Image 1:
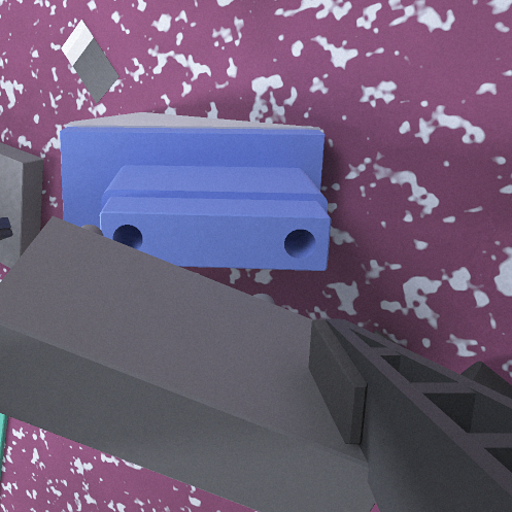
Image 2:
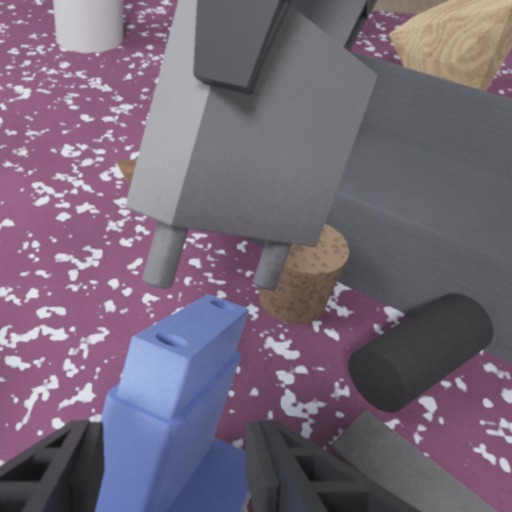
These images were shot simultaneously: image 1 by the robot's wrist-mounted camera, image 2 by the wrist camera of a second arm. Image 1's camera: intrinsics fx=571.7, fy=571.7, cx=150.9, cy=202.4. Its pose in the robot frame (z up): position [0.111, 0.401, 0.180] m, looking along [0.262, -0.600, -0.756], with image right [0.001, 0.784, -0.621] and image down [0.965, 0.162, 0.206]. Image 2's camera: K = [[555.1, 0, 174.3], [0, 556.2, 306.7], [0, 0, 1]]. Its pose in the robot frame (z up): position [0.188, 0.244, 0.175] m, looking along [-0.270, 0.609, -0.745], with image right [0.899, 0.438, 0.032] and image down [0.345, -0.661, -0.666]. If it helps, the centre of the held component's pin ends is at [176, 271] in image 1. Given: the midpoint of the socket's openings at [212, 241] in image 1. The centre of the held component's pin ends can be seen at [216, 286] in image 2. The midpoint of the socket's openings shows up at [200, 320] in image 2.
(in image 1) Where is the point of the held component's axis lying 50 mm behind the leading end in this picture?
[171, 403]
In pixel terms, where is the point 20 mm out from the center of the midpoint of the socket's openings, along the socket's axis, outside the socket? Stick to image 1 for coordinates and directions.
[214, 272]
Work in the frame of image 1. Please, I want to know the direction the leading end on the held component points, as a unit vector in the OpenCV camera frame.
[0.05, -0.26, 0.96]
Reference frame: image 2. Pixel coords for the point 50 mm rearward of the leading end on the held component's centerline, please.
[286, 63]
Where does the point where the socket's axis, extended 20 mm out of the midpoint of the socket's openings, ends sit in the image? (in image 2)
[223, 245]
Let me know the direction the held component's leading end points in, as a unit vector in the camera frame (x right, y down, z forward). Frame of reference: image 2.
[-0.27, 0.93, 0.25]
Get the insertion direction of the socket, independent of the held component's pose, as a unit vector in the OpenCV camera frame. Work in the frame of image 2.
[-0.27, 0.92, 0.29]
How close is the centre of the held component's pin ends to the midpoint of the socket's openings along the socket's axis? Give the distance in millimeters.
12 mm
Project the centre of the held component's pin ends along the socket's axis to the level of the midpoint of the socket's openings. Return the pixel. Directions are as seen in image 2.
[202, 332]
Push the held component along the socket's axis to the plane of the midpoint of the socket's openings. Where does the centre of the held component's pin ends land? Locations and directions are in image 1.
[178, 253]
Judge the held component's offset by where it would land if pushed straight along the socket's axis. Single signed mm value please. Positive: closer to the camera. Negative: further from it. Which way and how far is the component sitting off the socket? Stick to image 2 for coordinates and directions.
9
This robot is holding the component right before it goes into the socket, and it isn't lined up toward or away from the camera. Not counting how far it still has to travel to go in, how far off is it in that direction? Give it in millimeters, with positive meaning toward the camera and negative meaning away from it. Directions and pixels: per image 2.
+9 mm
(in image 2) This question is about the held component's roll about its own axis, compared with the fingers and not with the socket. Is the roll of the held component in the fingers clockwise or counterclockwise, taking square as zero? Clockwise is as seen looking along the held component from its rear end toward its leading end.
clockwise
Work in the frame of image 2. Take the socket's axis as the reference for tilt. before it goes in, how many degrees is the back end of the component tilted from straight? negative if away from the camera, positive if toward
-2°
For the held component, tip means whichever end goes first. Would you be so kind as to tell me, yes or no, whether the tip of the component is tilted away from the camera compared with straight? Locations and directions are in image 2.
No
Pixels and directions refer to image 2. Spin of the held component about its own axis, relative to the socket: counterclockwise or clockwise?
clockwise
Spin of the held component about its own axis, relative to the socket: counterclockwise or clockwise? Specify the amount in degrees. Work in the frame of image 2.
clockwise, 22 degrees
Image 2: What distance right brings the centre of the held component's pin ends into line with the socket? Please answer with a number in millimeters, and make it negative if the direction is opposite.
-1
